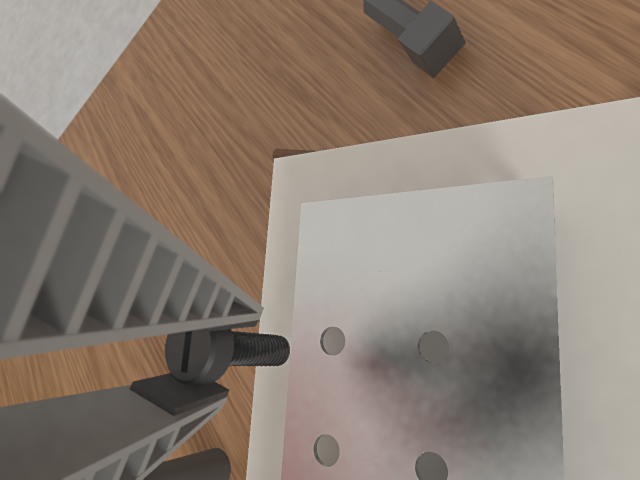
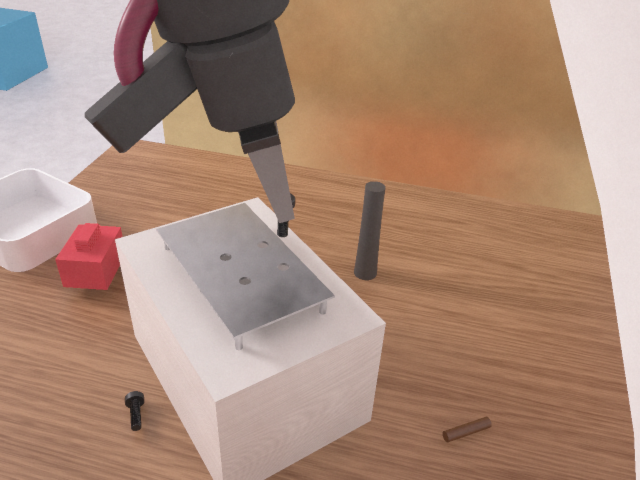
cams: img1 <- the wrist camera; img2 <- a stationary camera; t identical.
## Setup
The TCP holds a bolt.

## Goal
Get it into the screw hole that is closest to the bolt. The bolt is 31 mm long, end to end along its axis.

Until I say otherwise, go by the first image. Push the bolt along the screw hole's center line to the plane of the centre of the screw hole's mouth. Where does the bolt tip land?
x=328, y=352
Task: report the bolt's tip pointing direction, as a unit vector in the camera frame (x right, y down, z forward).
[0.54, 0.21, 0.81]
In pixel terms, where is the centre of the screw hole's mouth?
x=332, y=340
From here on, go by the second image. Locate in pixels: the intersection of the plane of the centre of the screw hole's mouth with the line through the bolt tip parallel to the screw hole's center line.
x=282, y=263
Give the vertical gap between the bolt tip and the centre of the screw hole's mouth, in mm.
26.4
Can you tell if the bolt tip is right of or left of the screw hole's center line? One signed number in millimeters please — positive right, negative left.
-0.8
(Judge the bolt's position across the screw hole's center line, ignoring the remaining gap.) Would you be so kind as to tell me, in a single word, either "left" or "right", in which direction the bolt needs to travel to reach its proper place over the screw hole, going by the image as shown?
right
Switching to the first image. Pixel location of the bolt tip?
x=278, y=350
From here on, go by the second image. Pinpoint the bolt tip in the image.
x=282, y=234
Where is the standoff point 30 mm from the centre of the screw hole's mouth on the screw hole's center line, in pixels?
x=283, y=233
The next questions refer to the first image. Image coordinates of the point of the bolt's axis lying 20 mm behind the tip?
x=224, y=348
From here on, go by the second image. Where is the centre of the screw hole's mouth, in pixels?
x=283, y=266
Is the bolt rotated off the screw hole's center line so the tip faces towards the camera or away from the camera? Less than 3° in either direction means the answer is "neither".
neither
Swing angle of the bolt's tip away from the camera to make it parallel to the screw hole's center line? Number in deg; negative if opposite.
1
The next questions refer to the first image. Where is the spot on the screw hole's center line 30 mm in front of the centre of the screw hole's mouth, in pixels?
x=275, y=336
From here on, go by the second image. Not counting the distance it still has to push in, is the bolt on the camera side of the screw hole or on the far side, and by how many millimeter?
On the far side, 3.7 mm.
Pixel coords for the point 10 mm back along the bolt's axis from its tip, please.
x=283, y=222
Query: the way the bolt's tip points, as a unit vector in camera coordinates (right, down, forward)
[-0.09, 0.81, 0.58]
